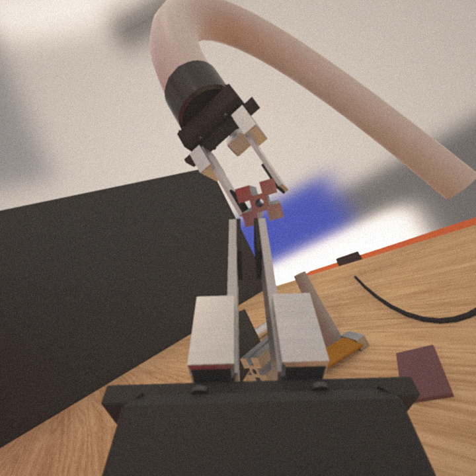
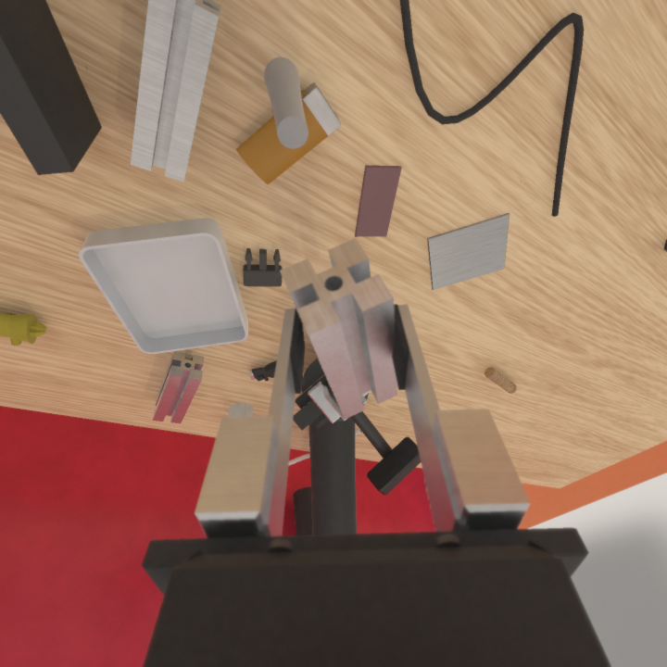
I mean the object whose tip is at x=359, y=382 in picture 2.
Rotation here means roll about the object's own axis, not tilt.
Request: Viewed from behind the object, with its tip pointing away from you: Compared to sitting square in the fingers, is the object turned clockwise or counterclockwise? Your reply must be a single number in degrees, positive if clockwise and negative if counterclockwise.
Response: -21.1
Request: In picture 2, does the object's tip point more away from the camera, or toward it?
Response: Away
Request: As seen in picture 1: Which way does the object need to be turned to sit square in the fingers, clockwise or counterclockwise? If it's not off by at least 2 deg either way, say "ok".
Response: Counterclockwise
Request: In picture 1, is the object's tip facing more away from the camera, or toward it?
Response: Toward
